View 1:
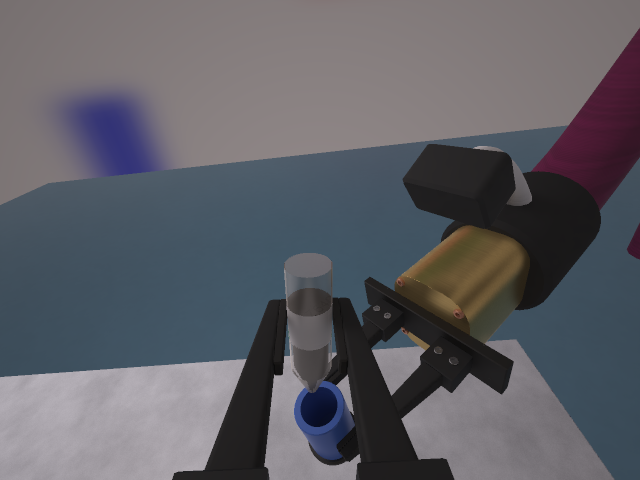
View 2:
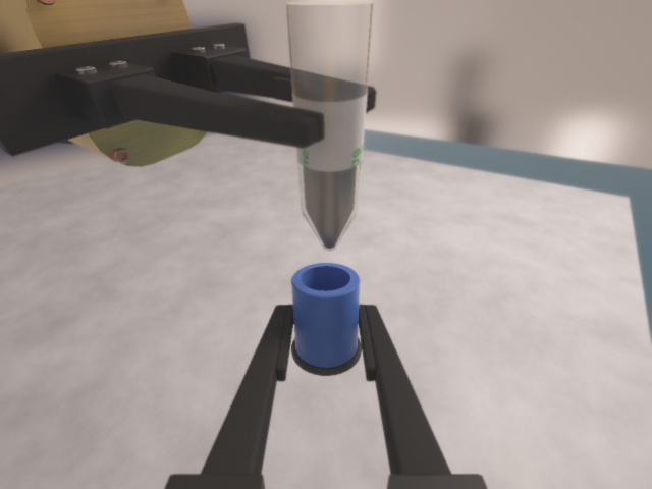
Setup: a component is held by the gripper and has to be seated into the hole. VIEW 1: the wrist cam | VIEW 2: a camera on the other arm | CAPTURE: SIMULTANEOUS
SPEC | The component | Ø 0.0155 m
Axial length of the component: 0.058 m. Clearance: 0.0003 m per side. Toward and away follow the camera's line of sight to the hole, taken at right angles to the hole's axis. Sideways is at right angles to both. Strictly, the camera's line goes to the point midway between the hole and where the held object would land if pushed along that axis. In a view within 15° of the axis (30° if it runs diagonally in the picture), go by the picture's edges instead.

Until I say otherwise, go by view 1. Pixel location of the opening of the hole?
(318, 406)
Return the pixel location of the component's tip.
(312, 388)
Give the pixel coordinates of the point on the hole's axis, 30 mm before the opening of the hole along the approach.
(298, 368)
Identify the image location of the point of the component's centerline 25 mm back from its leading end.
(310, 341)
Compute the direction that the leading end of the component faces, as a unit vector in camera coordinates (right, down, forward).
[0.01, 0.90, 0.44]
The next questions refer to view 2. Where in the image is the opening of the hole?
(325, 277)
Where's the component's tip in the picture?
(329, 246)
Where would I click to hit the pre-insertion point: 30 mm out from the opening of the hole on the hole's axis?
(324, 184)
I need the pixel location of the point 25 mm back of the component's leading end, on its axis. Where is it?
(329, 171)
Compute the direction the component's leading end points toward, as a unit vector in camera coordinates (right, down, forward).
[0.01, 0.76, 0.65]
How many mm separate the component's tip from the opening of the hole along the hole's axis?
11.3 mm
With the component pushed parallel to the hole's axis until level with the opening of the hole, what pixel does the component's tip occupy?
(329, 279)
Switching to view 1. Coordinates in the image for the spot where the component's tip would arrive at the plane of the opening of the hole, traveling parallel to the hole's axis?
(319, 401)
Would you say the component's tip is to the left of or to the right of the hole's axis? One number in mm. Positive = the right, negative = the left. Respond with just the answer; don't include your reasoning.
+0.9
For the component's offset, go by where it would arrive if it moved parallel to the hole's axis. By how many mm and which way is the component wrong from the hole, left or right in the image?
0.9 mm right
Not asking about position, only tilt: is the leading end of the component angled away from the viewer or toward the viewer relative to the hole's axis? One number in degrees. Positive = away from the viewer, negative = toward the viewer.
-3
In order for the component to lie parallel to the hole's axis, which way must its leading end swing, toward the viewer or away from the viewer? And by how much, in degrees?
Away, 3 degrees
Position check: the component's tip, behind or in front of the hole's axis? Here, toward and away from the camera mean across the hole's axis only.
Behind
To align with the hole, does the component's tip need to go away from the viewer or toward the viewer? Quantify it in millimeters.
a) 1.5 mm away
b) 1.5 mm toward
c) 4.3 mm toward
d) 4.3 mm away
b
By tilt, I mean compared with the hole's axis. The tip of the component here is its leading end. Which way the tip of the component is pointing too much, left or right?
It points too much to the left.
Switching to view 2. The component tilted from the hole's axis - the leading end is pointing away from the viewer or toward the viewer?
Away
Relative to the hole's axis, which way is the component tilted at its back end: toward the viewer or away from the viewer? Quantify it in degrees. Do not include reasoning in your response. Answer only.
Toward, 17 degrees
